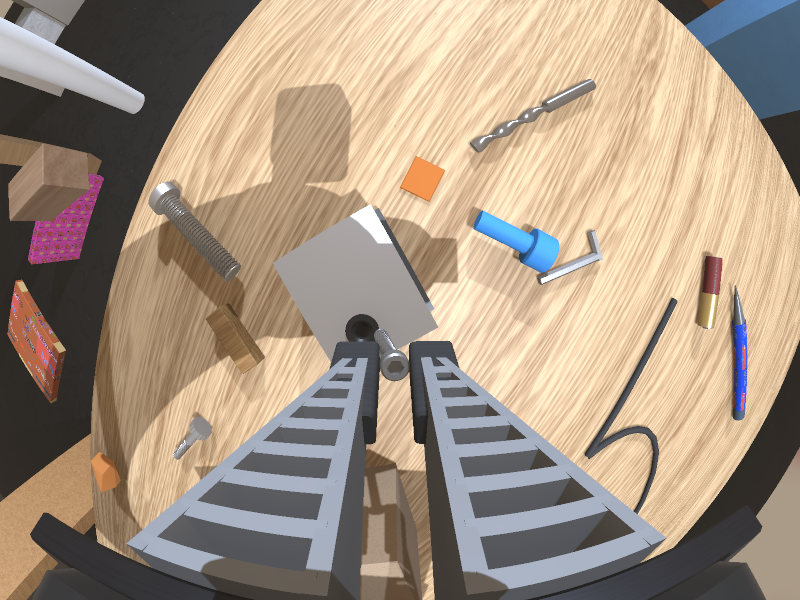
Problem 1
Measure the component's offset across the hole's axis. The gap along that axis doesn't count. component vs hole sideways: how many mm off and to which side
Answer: 7 mm, right

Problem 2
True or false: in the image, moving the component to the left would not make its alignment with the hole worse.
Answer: True

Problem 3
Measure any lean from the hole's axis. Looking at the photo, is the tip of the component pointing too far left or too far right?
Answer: It's pointing too far left.

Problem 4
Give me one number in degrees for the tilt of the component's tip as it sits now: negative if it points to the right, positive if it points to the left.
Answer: +9°

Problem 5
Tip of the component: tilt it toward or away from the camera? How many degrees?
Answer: Toward, 2°
